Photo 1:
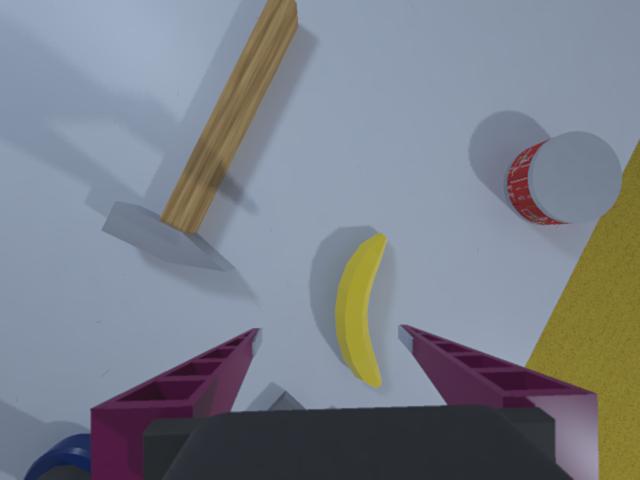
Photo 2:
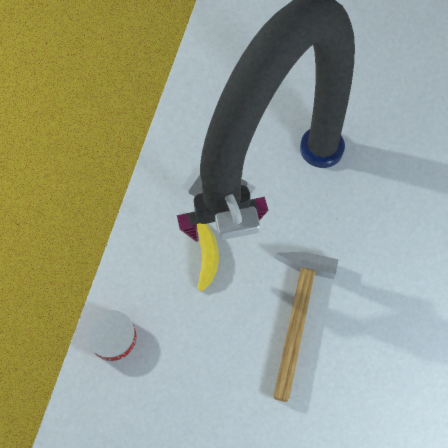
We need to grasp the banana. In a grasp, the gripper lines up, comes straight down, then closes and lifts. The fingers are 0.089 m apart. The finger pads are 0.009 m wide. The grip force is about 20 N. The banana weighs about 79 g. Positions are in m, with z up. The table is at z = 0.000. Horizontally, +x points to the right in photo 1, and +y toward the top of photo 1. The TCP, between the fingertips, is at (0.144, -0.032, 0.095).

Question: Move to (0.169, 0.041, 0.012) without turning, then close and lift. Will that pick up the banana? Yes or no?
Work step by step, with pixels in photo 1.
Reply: Open fingertips: (306, 228) and (395, 227)
Their height above the table: 0.012 m
Way in: clear.
Between the pads: nothing. They close 0.005 m to the side of it.
Answer: No
